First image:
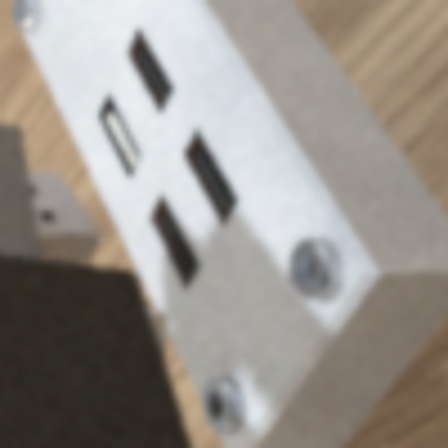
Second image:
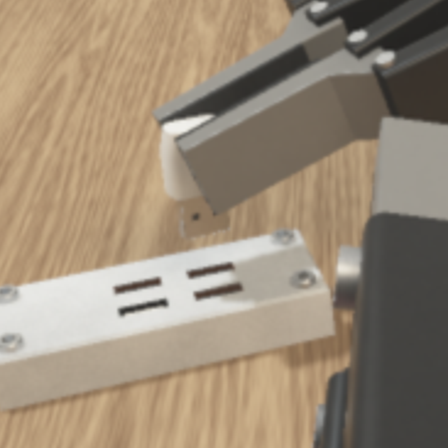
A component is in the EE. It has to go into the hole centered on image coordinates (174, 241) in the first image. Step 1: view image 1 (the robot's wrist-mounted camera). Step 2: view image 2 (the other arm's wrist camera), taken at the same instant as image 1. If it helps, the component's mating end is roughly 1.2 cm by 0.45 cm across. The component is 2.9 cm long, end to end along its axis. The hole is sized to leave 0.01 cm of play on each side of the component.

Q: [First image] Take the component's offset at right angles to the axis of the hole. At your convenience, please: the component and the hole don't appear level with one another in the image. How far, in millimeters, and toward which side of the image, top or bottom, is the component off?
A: Toward the top, 3.3 mm
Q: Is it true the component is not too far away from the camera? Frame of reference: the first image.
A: Yes
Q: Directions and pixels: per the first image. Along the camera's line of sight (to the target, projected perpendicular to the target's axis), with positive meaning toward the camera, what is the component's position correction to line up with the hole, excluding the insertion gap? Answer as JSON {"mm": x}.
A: {"mm": -3.2}
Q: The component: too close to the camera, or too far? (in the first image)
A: Too close
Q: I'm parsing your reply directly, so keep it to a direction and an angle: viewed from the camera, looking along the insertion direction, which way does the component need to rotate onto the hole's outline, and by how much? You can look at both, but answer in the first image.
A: clockwise 10°
